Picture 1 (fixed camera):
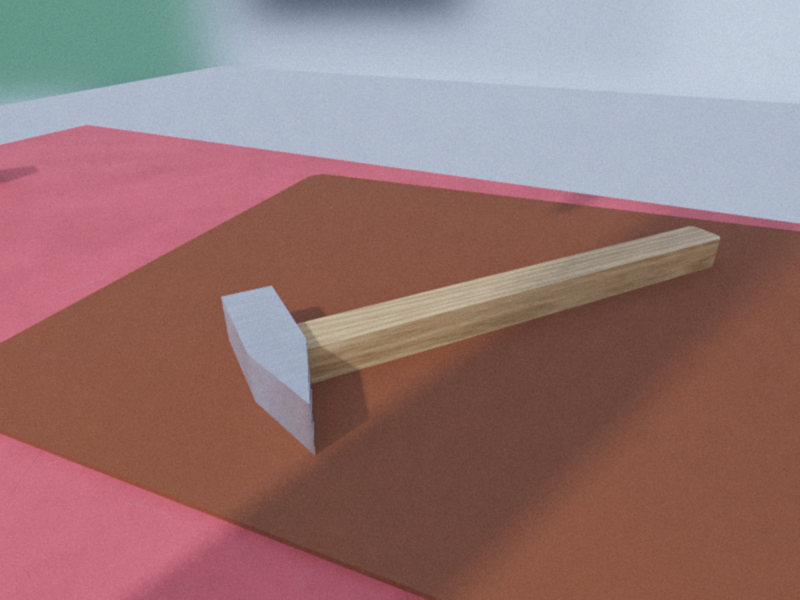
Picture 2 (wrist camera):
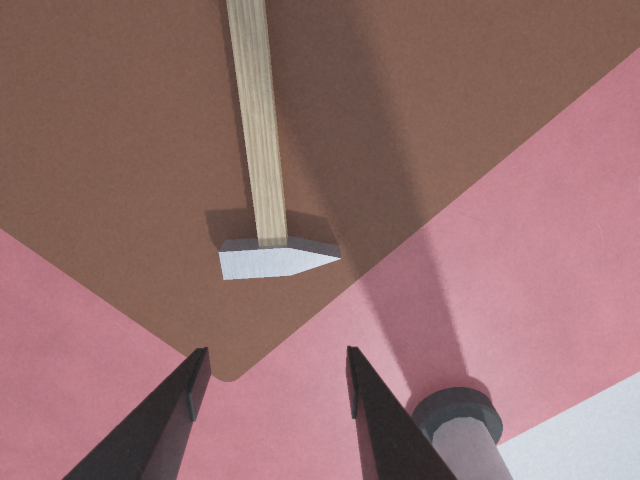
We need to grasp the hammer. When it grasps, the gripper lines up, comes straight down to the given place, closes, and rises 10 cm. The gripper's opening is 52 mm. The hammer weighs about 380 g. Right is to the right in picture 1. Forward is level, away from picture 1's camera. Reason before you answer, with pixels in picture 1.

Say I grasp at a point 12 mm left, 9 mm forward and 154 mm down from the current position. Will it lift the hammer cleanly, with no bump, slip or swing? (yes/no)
Open fingertips: (307, 323) and (339, 384)
Their height above the table: 10 mm
Way in: clear.
The fingers overlap it by 8 mm from their tips.
Width at the pads: 22 mm
Once gripped, the pads press on it head-on.
Weight: about 380 g
Center of mass: (317, 341), 2 mm horizontally from the middle of where it's gripped
The pads can hold that.
Answer: yes
